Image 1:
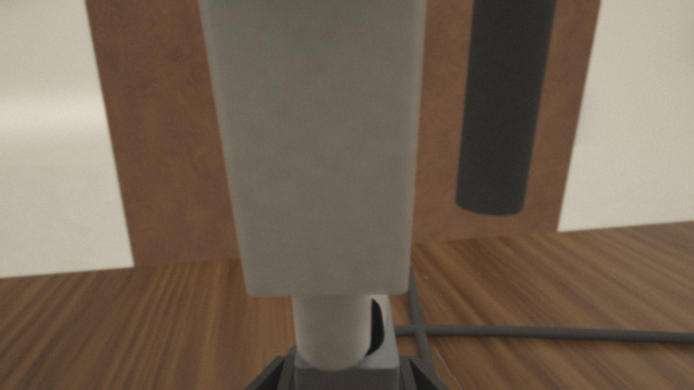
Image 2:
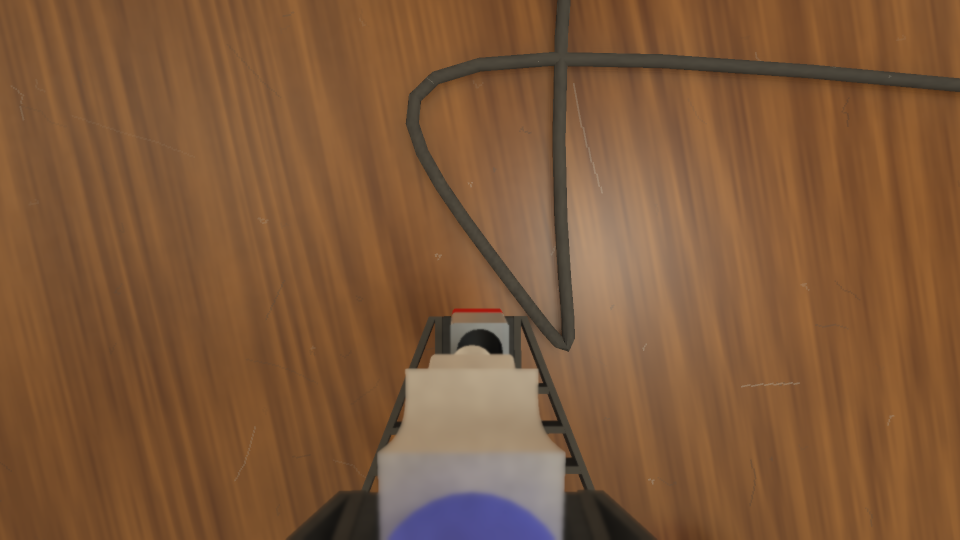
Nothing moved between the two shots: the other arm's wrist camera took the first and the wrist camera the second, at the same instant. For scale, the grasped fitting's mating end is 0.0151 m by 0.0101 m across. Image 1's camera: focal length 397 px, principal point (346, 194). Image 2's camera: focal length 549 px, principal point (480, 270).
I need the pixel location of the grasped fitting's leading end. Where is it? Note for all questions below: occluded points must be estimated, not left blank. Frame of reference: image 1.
(334, 328)

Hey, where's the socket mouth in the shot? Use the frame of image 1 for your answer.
(346, 321)

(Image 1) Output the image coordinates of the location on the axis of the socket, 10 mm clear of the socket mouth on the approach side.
(346, 262)

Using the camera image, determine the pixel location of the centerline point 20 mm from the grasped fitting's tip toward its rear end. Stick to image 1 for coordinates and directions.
(328, 204)

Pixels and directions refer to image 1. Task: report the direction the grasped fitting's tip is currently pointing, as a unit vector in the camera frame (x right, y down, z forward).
[0.02, 0.90, 0.44]

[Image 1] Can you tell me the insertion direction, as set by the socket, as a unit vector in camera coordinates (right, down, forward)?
[0.00, 0.94, 0.34]

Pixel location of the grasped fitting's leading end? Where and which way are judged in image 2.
(472, 375)

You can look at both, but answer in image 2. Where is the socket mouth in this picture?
(479, 362)

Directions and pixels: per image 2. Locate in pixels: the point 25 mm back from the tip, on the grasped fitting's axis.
(471, 425)

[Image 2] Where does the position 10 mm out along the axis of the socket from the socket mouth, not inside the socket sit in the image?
(481, 373)

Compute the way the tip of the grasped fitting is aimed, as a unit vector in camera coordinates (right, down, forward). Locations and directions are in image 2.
[-0.01, -0.19, 0.98]

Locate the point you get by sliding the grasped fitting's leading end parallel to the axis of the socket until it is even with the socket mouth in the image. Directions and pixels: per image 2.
(471, 374)

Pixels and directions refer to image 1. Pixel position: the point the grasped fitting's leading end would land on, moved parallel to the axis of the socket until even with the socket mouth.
(334, 334)

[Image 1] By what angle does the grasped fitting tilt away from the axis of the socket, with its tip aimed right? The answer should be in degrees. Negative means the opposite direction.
1

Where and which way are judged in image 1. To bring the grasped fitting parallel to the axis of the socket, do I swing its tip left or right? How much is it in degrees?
1 degree left

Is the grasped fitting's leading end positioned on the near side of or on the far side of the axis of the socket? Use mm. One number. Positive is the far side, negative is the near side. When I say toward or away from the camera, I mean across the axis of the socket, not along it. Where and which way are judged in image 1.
-2.8

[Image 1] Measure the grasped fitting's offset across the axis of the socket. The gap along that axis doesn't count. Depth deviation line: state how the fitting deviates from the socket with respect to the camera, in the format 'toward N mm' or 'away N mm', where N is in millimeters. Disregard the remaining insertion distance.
toward 2.8 mm

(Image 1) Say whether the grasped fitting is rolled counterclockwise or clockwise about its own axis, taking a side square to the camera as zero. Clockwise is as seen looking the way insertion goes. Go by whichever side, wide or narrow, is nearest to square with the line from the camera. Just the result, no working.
clockwise

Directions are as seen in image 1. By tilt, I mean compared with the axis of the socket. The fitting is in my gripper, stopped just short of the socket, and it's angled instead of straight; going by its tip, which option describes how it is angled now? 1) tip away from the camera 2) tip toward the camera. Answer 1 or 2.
1

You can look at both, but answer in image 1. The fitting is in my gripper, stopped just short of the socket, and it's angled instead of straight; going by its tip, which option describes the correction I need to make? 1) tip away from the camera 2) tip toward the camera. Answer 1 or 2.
2

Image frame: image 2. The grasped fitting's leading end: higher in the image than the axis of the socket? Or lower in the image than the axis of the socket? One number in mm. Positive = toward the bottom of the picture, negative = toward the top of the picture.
2.8
